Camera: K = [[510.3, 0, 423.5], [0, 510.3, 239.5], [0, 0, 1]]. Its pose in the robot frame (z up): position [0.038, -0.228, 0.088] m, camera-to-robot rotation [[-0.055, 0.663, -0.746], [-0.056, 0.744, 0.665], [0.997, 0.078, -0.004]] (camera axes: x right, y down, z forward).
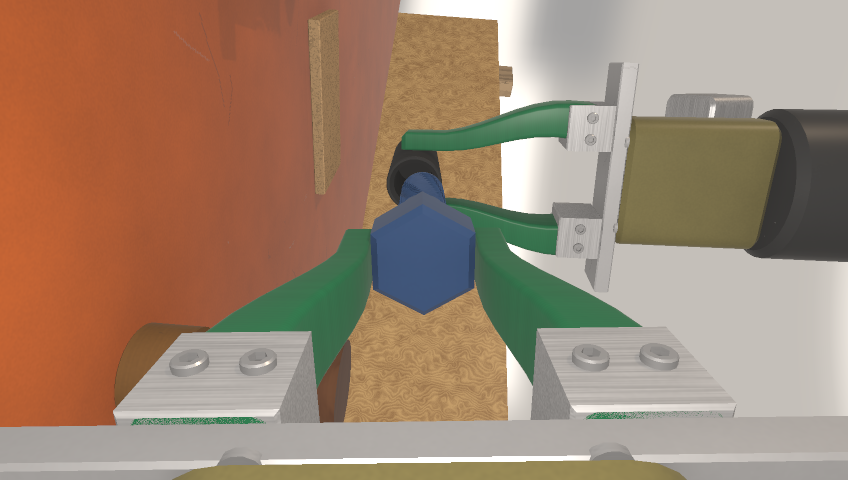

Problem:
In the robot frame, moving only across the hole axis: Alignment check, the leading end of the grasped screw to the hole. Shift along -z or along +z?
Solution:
-z
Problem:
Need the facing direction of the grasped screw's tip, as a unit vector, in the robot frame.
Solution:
[-0.92, 0.38, -0.04]
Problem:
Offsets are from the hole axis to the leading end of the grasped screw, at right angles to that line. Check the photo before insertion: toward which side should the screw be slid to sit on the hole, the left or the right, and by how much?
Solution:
The left, 3.2 mm
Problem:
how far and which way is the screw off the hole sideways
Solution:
3.2 mm right
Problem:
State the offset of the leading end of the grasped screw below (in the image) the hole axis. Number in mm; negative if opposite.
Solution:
0.4
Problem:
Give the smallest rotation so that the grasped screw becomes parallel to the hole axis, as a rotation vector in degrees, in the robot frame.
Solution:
[0, 0, 0]
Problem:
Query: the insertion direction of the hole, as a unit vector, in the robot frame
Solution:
[-0.92, 0.38, -0.04]
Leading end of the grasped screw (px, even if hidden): (422,192)
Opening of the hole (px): (414,184)
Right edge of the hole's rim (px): (434,184)
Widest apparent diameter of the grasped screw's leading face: 39 px
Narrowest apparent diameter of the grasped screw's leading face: 38 px
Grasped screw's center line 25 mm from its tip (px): (422,210)
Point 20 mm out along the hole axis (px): (413,196)
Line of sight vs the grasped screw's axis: 13.8 deg
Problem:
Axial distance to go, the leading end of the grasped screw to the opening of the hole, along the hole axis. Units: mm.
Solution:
Hard to tell from nearly end-on: about 0 to 20 mm. A side view would help.
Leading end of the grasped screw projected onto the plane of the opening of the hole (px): (422,185)
